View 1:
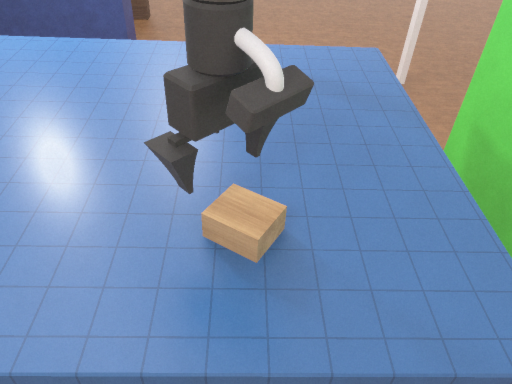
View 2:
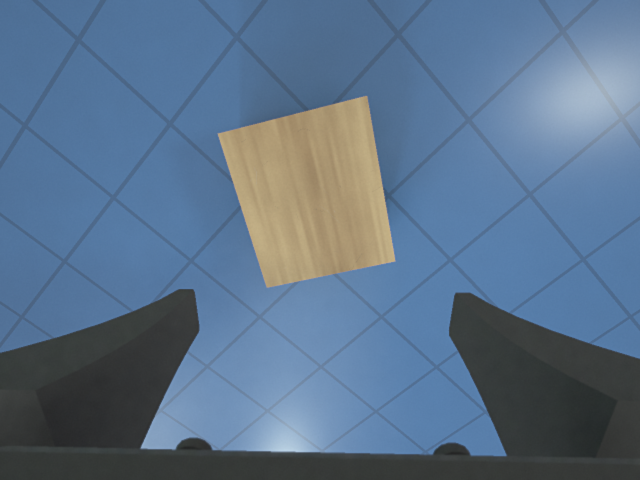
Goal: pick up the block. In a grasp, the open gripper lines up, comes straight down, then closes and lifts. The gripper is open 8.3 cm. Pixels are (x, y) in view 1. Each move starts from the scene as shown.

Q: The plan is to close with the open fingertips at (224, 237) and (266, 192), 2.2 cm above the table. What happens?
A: It's held firmly, and lifts cleanly.

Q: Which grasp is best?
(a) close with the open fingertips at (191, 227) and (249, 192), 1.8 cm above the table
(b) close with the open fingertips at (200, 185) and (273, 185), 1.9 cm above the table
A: (a)

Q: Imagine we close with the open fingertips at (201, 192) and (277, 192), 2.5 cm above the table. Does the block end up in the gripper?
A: No.

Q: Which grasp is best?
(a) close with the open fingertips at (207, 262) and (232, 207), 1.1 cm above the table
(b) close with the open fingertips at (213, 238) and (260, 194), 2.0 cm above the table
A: (b)

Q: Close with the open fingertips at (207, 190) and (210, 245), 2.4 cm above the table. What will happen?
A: It slips out as the fingers close.

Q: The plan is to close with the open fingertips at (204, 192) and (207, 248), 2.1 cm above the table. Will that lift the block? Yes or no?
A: No

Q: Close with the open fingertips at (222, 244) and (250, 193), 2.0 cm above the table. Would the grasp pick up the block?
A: Yes

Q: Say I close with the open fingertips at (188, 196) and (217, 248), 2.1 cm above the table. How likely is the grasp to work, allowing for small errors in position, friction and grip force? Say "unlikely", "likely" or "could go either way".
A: unlikely

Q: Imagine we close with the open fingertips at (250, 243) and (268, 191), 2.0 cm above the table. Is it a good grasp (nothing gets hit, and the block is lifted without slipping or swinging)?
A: No
